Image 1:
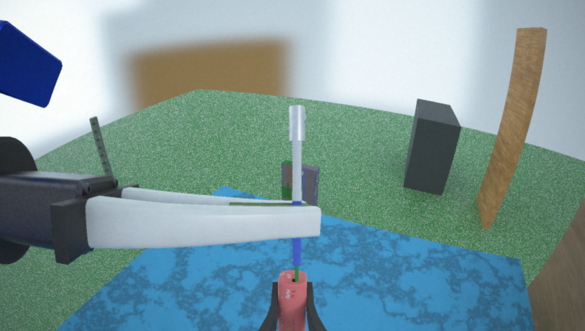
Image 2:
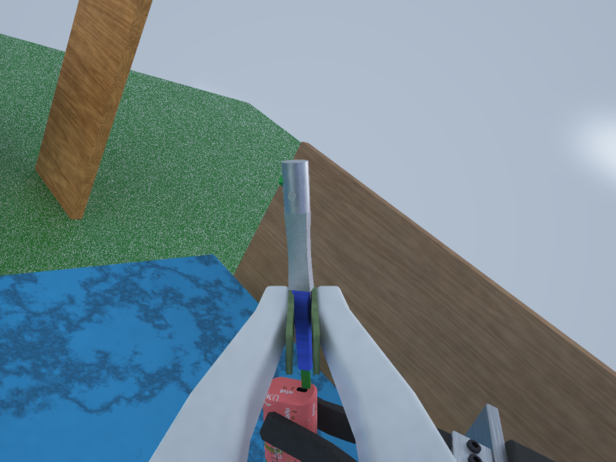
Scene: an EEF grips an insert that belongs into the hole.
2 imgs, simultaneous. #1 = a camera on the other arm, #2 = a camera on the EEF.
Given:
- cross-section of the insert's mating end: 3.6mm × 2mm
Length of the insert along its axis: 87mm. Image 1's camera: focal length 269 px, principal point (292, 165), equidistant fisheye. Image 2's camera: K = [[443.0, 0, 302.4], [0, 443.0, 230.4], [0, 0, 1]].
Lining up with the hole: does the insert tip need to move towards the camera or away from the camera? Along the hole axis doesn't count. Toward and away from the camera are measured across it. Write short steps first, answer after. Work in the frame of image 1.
Image 1: tip at (296, 280), hole at (294, 280)
Image 2: tip at (306, 386), hole at (301, 389)
Let g be the gap along the axis, d the offset away from image 1's camera, and s the offset to the right in image 1
s ≈ 1.2 mm
In image 1 it looks 0.0 mm out along the axis: 0.91 g + 0.41 d = 0.0
In image 2 it looks 1.7 mm across the axis (right is positive): -0.95 d + 0.3 s = 1.7
Solving: g = 0.6 mm, d = -1.4 mm
=> away
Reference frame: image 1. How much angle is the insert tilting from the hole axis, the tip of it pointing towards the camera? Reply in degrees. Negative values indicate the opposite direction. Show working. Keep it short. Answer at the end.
If it were straight, the insert would be seen about 66° from end-on
It's seen about 68° from end-on
Its rear end leans 68 - 66 = 2° away from the camera, so its tip points towards the camera
=> 2
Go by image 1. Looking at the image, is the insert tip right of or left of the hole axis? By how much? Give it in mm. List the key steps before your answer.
Tip at (296, 280), hole at (294, 280)
Gap along the axis ≈ 0.7 mm
Pushed straight in, it lands at (296, 281)
Its miss has a component of 2.4 px right
Scale that way ≈ 1.97 px/mm
Offset = 2.4 / 1.97 = 1.2 mm
=> right, 1.2 mm
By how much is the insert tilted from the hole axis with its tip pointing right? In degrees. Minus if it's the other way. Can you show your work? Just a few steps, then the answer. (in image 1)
Tip at (296, 280)
50 mm back along its center line: (297, 182)
If it were straight, that would be at (298, 182)
The difference has a component of 1.5 px left
At about 2.09 px/mm, that's 1.5 / 2.09 = 0.7 mm
Its rear end leans asin(0.7 / 50) = 1° that way, so its tip points right
=> 1
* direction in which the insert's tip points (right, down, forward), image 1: [0.00, 1.00, -0.04]
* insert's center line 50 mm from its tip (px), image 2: (300, 265)
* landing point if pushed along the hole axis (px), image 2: (306, 388)
